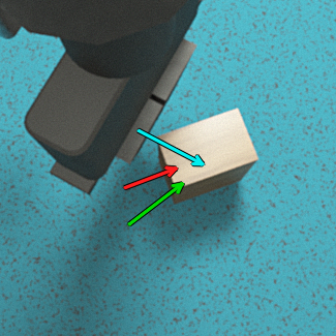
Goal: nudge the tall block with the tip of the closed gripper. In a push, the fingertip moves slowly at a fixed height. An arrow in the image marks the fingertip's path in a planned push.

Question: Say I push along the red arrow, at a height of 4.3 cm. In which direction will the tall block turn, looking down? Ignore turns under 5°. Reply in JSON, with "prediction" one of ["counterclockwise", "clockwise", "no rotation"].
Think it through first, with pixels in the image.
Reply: The push goes from (125, 187) to (175, 168).
In the image, it goes mostly right.
The center of mass is at (203, 160).
The push's line passes through the center of mass.
Pushing right, through the center of mass, slides it with almost no turn.
Answer: {"prediction": "no rotation"}
